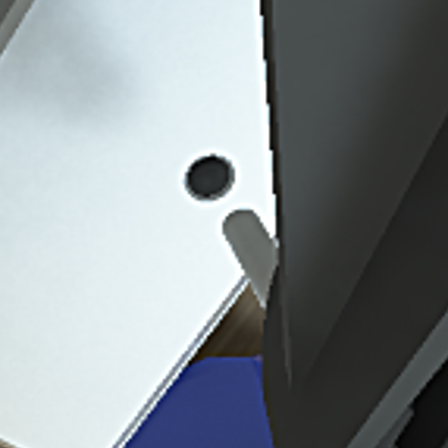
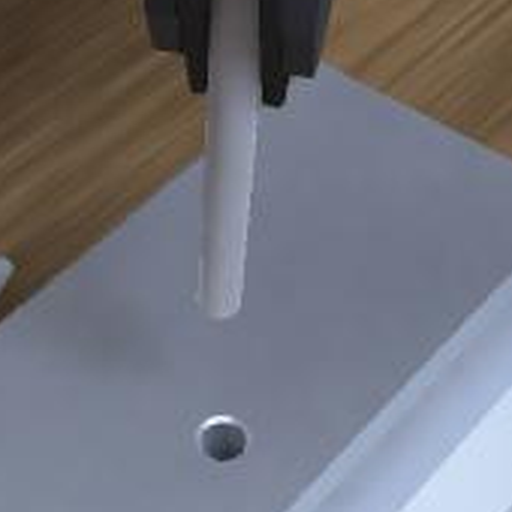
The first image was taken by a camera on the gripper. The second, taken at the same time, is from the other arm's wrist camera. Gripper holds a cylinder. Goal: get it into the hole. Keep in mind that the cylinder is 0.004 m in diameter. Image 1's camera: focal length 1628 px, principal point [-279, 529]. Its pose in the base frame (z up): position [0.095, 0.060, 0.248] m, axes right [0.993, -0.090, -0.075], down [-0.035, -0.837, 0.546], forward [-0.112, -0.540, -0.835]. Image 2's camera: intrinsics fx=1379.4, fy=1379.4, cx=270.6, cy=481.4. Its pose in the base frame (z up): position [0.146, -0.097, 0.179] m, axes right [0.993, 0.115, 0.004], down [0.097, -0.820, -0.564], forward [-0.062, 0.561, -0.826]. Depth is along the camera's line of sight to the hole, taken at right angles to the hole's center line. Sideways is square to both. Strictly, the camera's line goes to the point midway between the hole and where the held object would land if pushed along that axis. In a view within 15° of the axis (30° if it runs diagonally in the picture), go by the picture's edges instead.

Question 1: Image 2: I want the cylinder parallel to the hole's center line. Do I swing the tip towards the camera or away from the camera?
Towards
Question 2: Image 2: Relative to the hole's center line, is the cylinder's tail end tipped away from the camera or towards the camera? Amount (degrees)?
6° towards
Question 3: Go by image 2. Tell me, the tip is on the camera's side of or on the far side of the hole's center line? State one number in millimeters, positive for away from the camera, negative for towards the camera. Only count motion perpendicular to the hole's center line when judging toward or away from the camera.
2.0
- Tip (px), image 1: [240, 225]
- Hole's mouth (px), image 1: [209, 178]
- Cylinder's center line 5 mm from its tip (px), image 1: [253, 247]
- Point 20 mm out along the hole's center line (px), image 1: [242, 247]
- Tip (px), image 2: [219, 301]
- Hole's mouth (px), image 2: [222, 438]
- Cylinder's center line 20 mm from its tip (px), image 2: [229, 153]
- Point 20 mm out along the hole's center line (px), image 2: [217, 310]
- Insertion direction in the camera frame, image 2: [0.00, 0.56, 0.83]
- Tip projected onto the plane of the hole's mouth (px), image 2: [224, 422]
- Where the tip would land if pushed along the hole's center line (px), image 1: [209, 161]
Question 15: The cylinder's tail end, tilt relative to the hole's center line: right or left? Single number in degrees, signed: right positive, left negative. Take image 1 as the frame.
2
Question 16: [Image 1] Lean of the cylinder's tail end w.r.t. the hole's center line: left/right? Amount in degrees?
2° right
